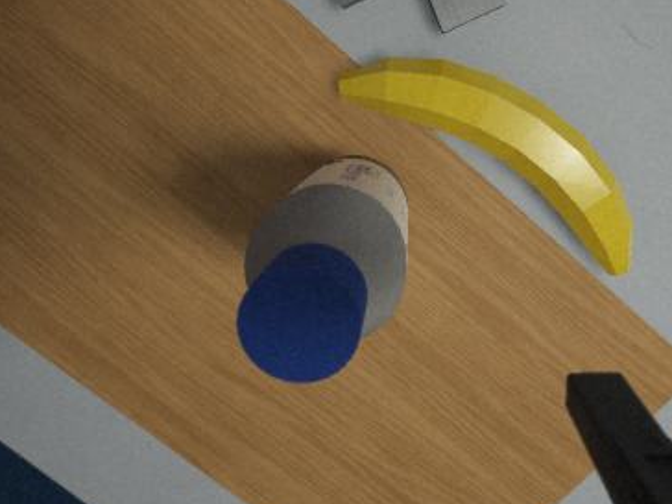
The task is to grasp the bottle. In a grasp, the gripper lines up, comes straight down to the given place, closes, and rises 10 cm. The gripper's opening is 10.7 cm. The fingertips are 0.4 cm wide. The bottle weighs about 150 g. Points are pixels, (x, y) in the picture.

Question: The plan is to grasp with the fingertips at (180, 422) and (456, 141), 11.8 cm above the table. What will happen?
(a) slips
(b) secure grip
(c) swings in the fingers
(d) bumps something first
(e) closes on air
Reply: b
